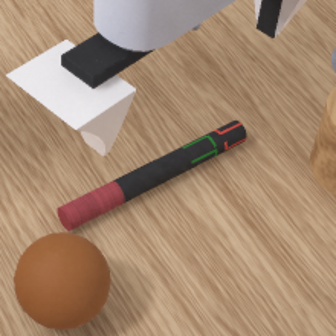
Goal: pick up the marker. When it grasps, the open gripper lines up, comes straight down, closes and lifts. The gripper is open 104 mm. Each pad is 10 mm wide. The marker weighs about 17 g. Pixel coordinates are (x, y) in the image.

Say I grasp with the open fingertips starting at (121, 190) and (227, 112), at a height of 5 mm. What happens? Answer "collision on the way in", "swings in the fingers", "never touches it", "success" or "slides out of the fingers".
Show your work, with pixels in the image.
Way in: a finger hits the marker at (124, 181).
Answer: collision on the way in
